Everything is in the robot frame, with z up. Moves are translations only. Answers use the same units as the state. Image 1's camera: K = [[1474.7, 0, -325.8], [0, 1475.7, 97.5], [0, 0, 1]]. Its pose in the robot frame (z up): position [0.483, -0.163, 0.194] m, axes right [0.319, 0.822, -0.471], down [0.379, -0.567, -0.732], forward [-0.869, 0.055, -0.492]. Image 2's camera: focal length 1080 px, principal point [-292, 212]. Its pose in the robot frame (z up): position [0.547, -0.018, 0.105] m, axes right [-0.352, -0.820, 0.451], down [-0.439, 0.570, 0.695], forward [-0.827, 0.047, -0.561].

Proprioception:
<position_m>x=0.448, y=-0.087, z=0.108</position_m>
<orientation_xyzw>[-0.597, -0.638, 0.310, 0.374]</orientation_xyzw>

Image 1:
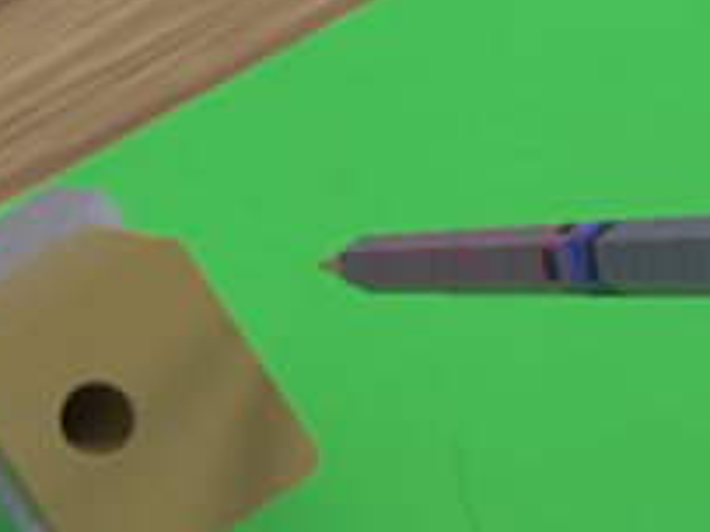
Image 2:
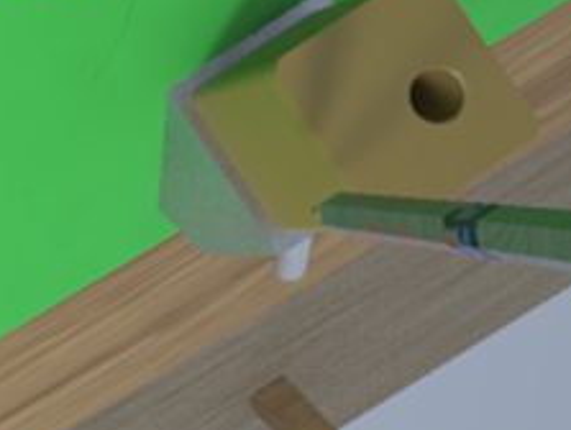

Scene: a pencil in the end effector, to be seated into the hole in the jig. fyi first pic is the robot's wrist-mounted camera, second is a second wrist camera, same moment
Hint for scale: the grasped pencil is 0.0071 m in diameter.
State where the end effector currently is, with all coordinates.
x=0.448, y=-0.087, z=0.108
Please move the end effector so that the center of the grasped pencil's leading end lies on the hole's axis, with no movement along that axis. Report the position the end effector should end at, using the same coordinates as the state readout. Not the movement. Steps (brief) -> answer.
Now at x=0.448, y=-0.087, z=0.108
Move by x=0.000, y=-0.034, z=-0.003
x: 0.448 + 0.000 = 0.448
y: -0.087 - 0.034 = -0.121
z: 0.108 - 0.003 = 0.105
So: x=0.448, y=-0.121, z=0.105
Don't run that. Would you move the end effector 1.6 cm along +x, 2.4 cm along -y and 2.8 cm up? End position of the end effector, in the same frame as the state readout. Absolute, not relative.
x=0.464, y=-0.111, z=0.136
